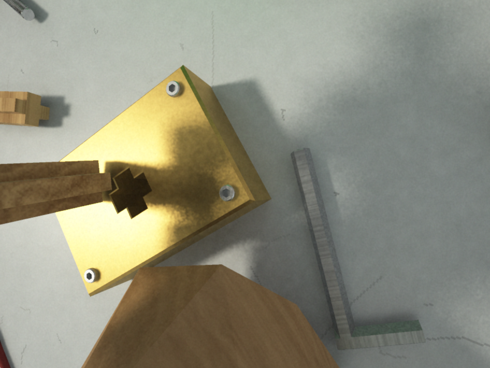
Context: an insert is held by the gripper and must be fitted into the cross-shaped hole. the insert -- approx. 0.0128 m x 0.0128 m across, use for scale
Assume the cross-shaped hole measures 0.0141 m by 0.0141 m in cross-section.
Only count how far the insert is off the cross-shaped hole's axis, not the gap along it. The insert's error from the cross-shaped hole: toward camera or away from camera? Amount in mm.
Away from camera, 11 mm.
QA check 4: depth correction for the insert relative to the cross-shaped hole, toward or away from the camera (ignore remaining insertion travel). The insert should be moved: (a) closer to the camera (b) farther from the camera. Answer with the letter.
a
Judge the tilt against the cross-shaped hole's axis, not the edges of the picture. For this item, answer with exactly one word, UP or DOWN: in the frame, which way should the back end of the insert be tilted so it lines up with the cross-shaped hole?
UP
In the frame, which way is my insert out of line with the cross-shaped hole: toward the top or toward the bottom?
top
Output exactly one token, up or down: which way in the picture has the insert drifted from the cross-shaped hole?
up
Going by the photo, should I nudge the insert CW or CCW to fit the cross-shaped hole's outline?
Nudge it 30° CCW.
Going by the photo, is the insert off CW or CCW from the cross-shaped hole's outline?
It's off 30° CW.
